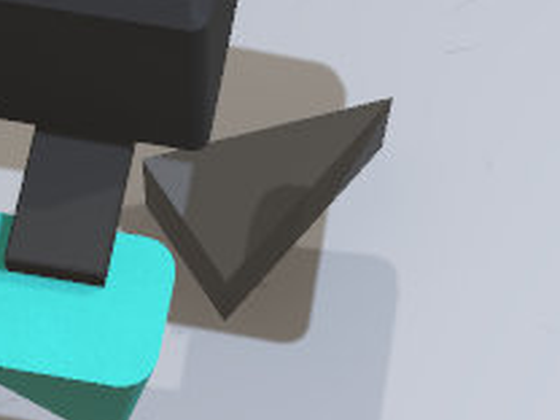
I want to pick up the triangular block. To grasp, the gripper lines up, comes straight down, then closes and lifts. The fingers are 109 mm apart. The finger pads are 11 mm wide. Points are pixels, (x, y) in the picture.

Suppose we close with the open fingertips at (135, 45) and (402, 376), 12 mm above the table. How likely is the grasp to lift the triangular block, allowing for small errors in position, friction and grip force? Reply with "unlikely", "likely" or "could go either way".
likely
